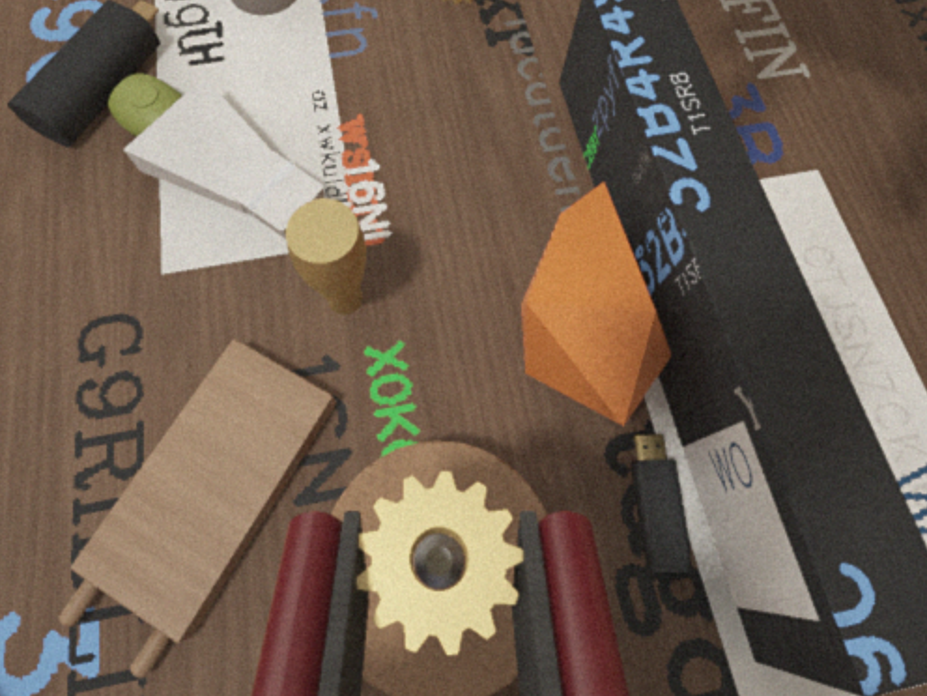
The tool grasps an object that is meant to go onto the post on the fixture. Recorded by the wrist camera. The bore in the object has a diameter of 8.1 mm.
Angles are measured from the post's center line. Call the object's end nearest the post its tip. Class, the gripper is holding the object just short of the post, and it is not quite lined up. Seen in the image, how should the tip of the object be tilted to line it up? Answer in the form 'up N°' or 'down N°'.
up 3°
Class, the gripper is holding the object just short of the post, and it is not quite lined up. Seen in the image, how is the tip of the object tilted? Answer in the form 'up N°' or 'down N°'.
down 3°
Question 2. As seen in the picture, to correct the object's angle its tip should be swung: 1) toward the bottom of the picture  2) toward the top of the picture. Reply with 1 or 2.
2
